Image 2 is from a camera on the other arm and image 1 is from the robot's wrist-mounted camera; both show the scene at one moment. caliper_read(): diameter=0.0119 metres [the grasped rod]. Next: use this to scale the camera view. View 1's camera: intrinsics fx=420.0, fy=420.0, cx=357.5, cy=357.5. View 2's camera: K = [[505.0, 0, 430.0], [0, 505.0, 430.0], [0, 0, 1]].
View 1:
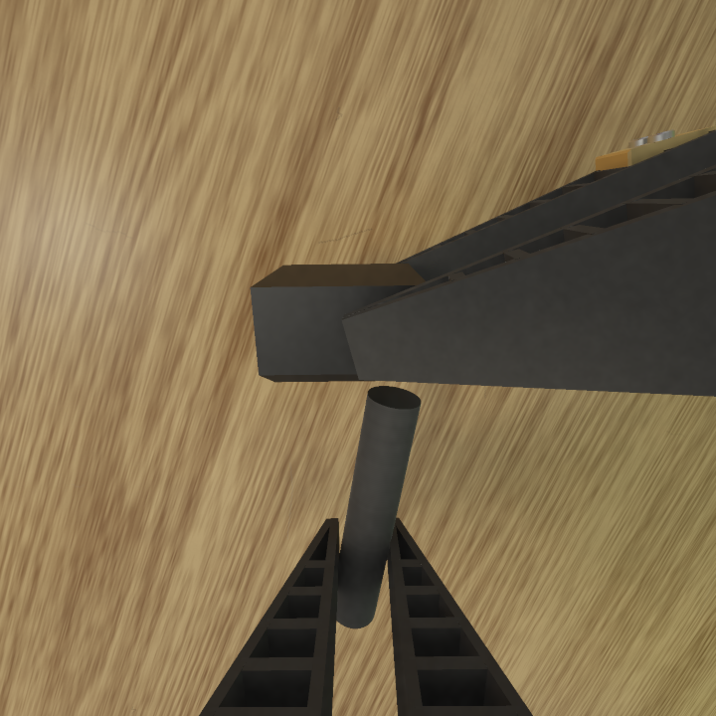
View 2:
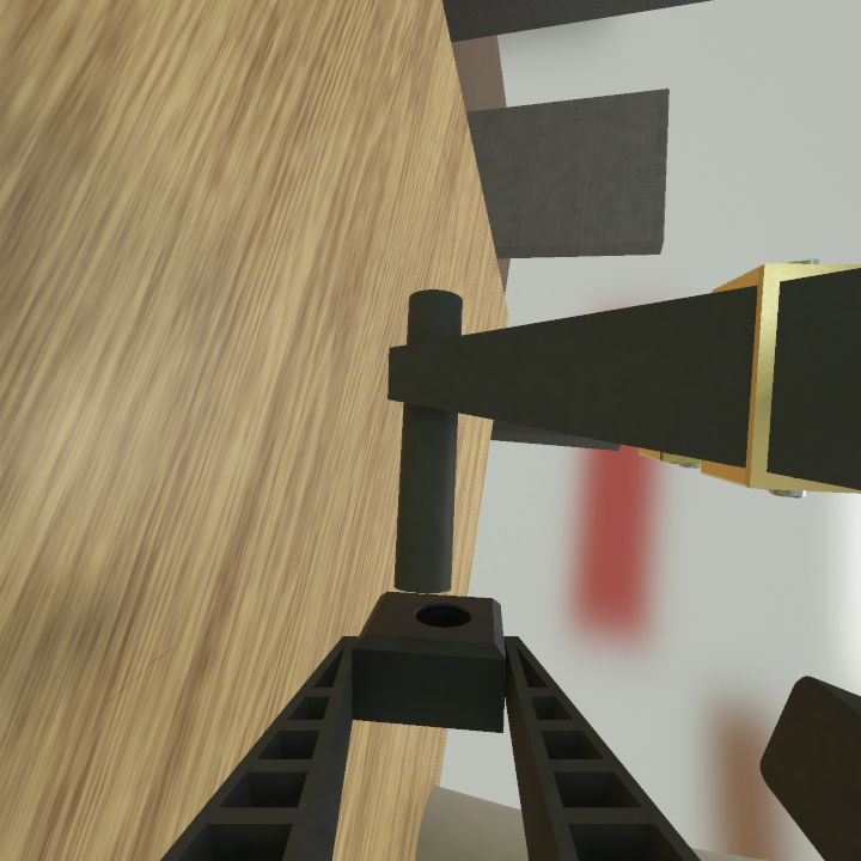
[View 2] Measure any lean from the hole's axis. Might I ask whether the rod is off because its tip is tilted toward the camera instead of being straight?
Yes
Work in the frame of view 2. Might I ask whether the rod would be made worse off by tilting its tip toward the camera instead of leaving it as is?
Yes
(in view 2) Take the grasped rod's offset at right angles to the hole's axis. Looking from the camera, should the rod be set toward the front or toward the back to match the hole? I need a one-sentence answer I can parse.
It should be set toward the back.
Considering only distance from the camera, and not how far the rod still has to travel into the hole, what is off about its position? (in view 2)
It is too close to the camera
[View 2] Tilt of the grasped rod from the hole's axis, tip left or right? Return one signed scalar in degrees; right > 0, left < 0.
-1.0
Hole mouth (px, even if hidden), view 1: (344, 360)
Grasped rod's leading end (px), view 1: (394, 396)
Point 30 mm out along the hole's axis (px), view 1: (347, 485)
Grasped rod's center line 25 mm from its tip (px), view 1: (375, 492)
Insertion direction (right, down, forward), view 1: [-0.01, -0.95, -0.32]
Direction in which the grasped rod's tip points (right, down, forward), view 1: [0.15, -0.94, -0.32]
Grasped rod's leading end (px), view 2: (422, 587)
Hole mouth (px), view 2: (443, 614)
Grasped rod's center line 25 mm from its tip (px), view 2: (428, 466)
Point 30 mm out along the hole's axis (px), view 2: (446, 484)
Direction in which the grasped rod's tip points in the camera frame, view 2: [-0.05, 0.99, -0.11]
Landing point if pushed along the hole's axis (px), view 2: (421, 634)
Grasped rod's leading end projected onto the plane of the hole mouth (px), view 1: (395, 353)
